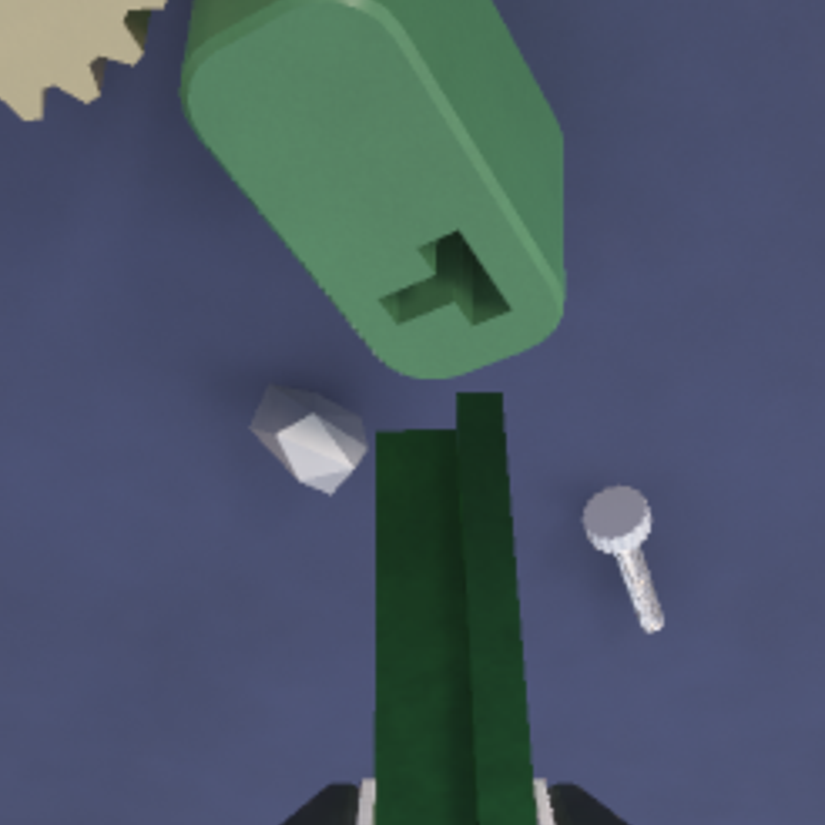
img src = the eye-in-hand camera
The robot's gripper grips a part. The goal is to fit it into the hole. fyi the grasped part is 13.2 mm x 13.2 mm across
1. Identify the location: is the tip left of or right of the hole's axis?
right

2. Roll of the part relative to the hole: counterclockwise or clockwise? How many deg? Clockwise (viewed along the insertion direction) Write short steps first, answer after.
Across its tip, its midline runs from (375,444) to (499,444)
Matched to the hole, that would run from (384,469) to (492,418)
So it's rolled about 30° clockwise
Answer: clockwise, 30°

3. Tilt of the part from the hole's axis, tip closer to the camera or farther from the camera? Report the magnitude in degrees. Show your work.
Tip at (437,444)
30 mm back along its center line: (445,651)
If it were straight, that would be at (427,685)
The difference has a component of 30.3 px closer to the camera
At about 5.48 px/mm, that's 30.3 / 5.48 = 5.5 mm
Its back end leans asin(5.5 / 30) = 11° that way, so its tip points farther from the camera
Answer: farther, 11°

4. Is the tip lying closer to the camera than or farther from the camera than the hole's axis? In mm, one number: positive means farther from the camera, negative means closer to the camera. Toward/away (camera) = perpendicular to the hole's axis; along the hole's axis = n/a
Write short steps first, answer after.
Tip at (437,444), hole at (436,292)
Gap along the axis ≈ 35.8 mm
Pushed straight in, it lands at (447,204)
Its miss has a component of 87.9 px closer to the camera
Scale that way ≈ 6.55 px/mm
Offset = 87.9 / 6.55 = 13.4 mm
Answer: -13.4

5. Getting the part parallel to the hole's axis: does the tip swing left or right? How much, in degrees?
right, 3°

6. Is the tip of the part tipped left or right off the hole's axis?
left
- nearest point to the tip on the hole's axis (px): (425,522)
